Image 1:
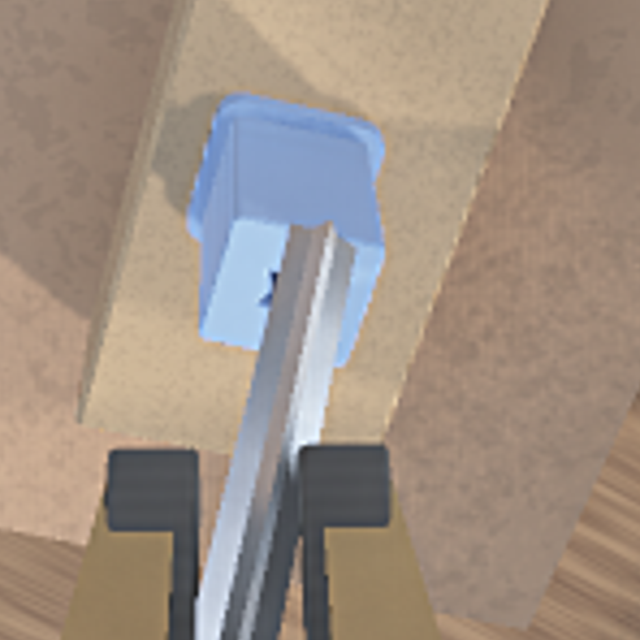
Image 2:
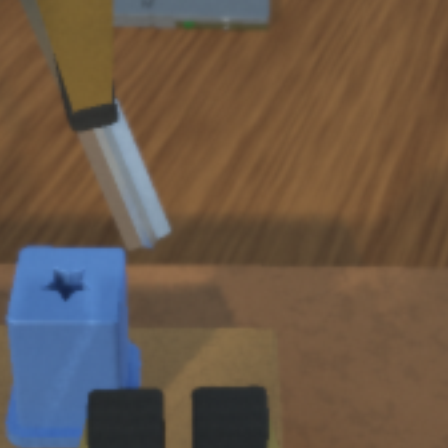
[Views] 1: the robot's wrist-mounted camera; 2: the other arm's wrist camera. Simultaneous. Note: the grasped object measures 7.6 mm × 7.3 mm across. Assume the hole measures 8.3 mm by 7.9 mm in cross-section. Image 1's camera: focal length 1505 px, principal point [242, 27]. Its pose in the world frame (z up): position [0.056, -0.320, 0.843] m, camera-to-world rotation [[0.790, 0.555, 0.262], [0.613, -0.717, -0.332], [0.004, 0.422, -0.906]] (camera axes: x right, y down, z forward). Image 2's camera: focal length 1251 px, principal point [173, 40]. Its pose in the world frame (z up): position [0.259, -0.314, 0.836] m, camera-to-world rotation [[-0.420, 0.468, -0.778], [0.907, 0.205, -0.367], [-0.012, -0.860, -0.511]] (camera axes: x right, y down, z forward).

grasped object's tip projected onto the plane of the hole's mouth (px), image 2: [149, 280]
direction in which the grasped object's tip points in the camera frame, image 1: [0.21, -0.65, 0.73]
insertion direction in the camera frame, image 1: [0.00, -0.42, 0.91]
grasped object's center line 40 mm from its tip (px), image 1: [244, 580]
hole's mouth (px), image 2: [67, 282]
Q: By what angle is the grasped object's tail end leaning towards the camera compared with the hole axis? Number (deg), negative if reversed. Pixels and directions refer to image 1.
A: -16
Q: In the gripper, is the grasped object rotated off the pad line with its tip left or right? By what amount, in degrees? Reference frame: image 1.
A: right, 13°
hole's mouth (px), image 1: [290, 294]
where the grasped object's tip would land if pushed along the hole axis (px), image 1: [317, 196]
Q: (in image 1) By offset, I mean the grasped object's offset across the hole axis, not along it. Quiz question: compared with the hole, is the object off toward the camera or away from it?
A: Toward it
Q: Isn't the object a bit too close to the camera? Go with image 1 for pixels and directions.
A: Yes
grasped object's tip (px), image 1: [321, 239]
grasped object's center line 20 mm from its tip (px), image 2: [104, 134]
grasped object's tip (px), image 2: [148, 239]
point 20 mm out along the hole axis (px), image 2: [60, 185]
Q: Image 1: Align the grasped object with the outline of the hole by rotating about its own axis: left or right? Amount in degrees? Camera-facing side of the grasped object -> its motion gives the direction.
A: right, 16°
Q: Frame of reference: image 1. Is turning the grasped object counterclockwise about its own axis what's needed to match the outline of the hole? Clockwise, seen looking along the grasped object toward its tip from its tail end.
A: no
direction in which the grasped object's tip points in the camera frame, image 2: [0.34, 0.87, 0.35]
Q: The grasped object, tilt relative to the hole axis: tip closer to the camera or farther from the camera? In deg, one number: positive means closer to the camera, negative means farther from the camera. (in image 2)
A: 10
